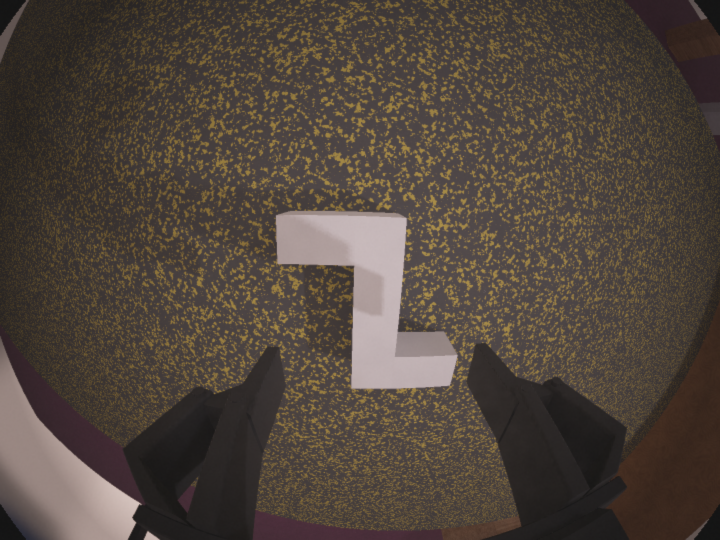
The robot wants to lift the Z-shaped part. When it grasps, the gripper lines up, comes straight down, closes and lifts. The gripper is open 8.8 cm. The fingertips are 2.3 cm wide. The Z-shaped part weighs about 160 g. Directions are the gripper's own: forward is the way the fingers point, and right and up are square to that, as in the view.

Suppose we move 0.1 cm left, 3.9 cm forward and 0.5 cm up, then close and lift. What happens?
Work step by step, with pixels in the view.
Open fingertips: (295, 319) and (446, 318)
Their height above the table: 3.7 cm
Way in: clear.
Between the pads: nothing. They close 0.4 cm short of it.
Answer: The fingers miss it, and close on air.

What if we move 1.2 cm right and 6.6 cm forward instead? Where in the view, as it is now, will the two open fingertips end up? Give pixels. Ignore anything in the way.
(324, 309) and (452, 307)

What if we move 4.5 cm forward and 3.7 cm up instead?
(295, 263) and (451, 263)
